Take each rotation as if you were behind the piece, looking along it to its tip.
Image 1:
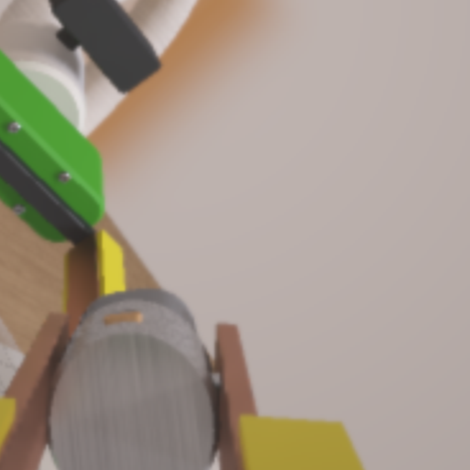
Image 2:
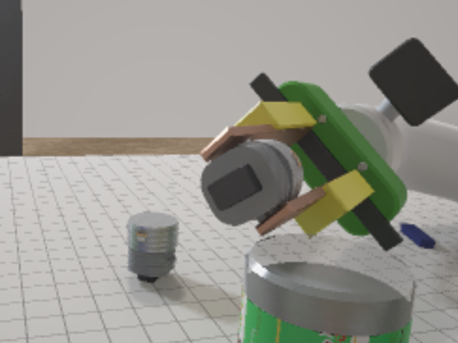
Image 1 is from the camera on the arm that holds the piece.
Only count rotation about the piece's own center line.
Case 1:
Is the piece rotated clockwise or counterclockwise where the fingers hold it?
counterclockwise
